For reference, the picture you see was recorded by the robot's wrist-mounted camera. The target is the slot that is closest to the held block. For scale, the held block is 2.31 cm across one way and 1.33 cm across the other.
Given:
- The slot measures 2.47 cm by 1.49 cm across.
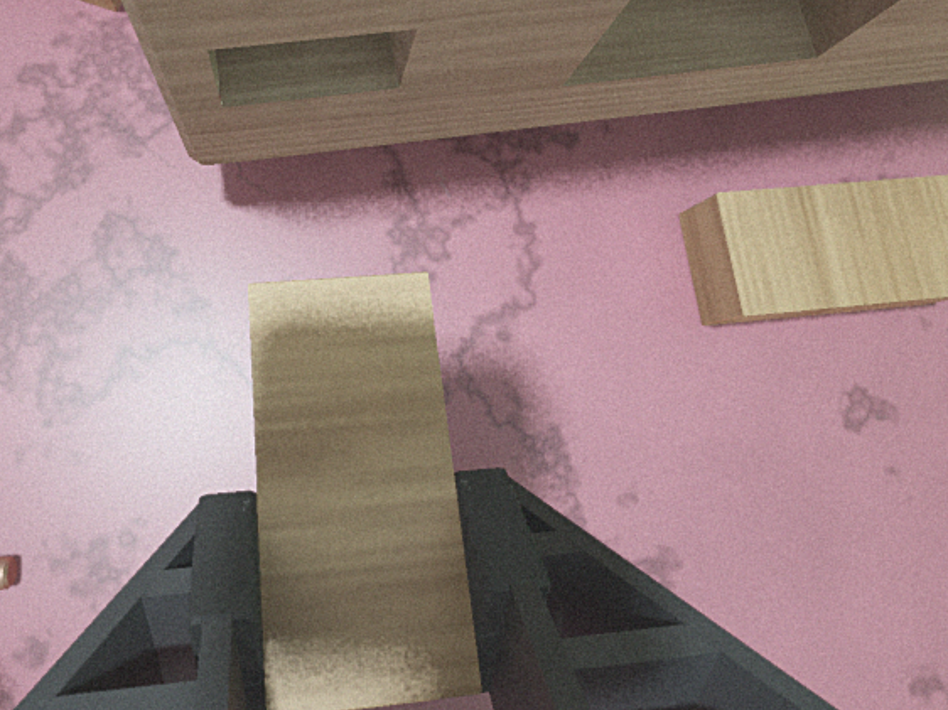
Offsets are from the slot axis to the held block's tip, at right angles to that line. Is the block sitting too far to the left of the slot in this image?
Yes
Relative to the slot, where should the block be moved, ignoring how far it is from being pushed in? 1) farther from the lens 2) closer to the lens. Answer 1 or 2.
2
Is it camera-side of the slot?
No.
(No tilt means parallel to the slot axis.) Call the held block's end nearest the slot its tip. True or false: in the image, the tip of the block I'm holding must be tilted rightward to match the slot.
False
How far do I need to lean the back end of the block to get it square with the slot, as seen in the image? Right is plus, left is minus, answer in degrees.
4°
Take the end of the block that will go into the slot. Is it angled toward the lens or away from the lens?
Away from the lens
